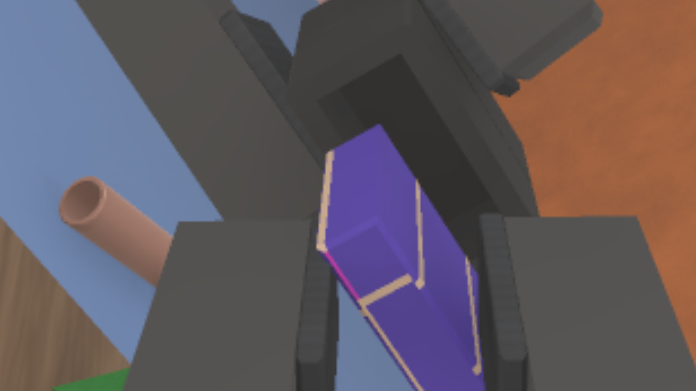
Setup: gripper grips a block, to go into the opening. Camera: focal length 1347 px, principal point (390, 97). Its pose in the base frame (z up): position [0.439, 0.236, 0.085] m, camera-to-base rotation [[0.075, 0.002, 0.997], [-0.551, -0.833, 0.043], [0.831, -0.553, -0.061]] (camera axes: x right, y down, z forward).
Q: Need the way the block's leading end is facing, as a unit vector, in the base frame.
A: [0.93, 0.34, 0.14]

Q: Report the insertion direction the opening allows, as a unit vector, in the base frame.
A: [0.93, 0.34, 0.14]
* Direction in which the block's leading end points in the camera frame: [0.00, -0.35, 0.94]

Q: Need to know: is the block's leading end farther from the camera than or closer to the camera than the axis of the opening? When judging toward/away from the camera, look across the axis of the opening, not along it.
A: Farther
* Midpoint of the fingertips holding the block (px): (407, 271)

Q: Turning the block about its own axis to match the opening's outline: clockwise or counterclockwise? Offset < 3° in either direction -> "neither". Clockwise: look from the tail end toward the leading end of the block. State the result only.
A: neither

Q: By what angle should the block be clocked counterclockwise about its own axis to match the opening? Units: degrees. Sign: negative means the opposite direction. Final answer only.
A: 0
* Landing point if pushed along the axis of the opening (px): (404, 204)

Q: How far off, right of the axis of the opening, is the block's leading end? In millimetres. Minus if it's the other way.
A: -2

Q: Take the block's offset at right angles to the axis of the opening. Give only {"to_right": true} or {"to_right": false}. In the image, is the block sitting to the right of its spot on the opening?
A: {"to_right": false}
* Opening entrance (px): (418, 170)
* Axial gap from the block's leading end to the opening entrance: 3 mm

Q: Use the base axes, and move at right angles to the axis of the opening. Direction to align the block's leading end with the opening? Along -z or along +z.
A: +z

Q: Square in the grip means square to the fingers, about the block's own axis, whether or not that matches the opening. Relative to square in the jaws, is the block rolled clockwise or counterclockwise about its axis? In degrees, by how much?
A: Counterclockwise, 30°
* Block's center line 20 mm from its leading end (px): (406, 307)
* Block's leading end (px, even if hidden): (404, 214)
